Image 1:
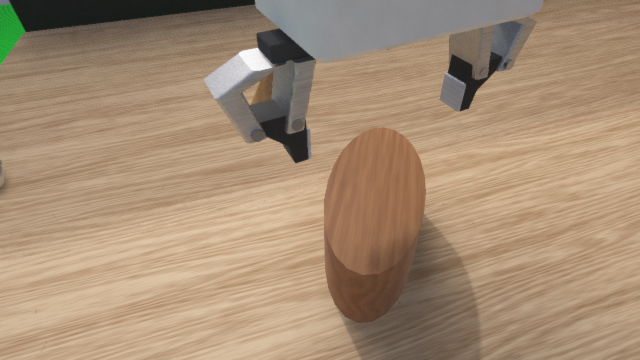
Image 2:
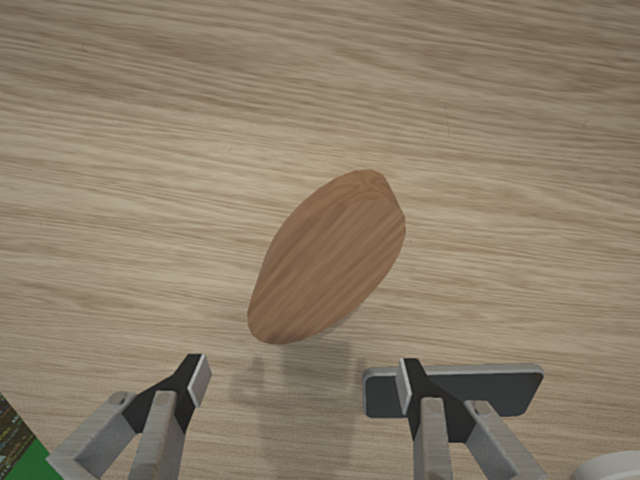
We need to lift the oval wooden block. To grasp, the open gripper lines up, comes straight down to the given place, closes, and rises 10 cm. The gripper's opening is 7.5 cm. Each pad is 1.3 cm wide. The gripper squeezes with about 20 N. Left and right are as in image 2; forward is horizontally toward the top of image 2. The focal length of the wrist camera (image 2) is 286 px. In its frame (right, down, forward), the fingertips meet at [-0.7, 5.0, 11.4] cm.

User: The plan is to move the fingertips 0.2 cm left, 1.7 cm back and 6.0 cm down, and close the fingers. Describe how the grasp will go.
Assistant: It's held firmly, and lifts cleanly.

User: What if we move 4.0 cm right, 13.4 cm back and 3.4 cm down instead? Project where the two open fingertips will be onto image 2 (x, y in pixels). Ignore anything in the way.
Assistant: [315, 436] and [417, 439]

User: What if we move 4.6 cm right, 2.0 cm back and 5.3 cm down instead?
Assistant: [324, 307] and [453, 309]

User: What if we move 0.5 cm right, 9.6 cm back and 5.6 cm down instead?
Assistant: [269, 376] and [370, 379]

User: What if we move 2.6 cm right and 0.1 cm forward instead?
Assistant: [273, 363] and [465, 368]
